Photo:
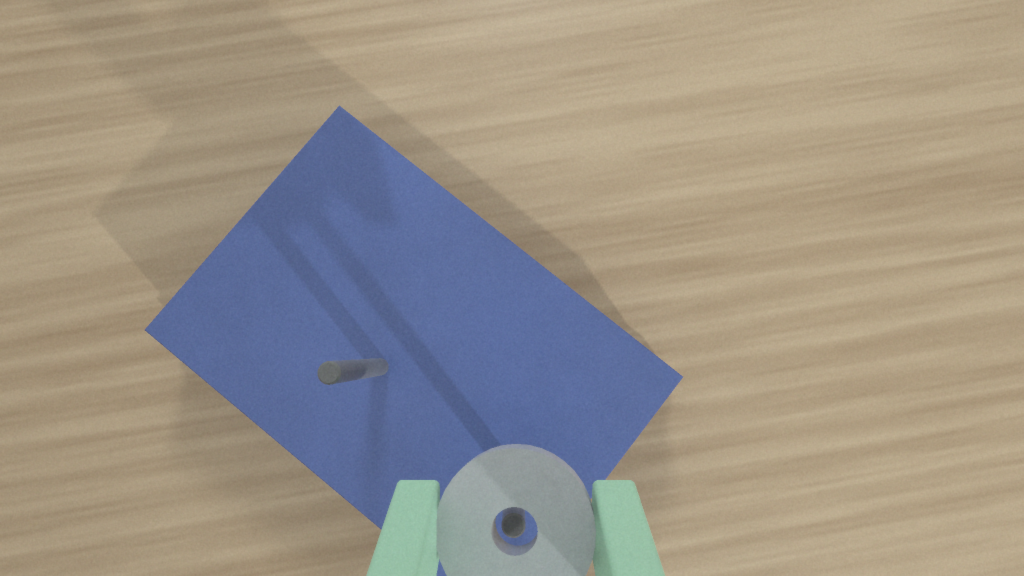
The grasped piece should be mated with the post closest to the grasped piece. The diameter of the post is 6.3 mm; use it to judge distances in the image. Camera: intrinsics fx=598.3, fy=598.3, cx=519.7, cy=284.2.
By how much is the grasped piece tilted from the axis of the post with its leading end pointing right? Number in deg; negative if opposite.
5
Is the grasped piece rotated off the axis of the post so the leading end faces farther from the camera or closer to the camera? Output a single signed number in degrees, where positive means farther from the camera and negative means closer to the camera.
1
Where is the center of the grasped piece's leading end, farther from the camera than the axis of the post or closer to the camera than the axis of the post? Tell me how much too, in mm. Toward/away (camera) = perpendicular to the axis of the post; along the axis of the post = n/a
Closer, 2.8 mm
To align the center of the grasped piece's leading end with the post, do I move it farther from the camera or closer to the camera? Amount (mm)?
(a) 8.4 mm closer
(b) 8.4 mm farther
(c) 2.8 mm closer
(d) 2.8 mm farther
d
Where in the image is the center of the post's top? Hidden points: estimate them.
(513, 525)
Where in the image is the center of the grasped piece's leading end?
(517, 522)
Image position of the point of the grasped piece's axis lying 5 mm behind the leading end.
(515, 527)
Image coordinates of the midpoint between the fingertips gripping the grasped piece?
(516, 510)
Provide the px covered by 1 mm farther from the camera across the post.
4.0
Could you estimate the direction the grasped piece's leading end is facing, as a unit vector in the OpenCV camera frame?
[0.09, 0.13, 0.99]
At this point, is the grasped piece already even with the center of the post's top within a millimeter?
No
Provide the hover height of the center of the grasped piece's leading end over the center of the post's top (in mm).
6.8 mm
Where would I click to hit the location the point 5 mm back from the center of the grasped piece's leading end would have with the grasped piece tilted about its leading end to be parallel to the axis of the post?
(517, 528)
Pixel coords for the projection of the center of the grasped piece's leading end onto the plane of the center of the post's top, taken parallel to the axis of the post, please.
(517, 514)
